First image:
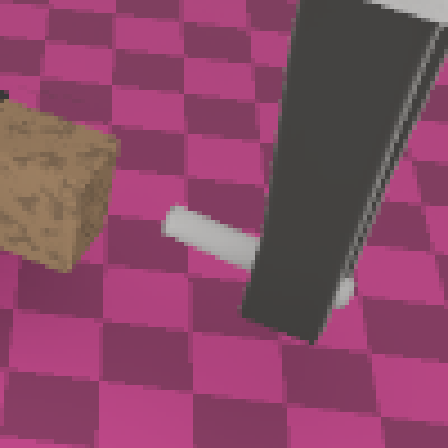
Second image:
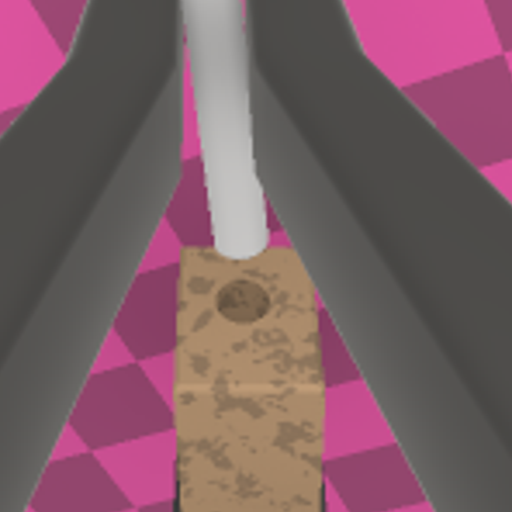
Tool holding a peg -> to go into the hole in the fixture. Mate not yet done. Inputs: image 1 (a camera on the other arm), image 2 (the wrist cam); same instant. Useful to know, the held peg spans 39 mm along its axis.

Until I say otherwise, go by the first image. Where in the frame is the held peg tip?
[166, 217]
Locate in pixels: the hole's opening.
[94, 212]
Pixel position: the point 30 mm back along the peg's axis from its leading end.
[305, 277]
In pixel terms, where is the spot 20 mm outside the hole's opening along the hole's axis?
[183, 245]
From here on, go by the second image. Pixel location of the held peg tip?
[242, 246]
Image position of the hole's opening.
[242, 301]
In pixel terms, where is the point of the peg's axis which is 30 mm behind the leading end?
[213, 23]
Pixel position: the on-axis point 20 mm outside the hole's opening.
[241, 187]
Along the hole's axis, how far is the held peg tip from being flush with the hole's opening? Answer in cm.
1.5 cm
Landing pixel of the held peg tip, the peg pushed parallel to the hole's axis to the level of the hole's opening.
[243, 333]
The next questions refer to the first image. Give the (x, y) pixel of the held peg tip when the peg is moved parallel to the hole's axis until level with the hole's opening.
[98, 192]
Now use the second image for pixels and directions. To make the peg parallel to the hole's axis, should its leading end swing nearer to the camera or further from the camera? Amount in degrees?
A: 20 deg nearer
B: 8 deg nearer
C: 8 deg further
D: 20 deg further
C
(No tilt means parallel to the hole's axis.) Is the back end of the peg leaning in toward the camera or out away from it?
away
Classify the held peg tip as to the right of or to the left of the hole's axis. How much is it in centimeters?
0.0 cm
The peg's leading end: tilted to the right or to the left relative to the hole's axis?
Right
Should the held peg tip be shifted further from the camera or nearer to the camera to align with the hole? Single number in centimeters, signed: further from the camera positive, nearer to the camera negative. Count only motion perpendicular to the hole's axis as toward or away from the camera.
0.5
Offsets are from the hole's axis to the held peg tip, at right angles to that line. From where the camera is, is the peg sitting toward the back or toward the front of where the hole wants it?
front
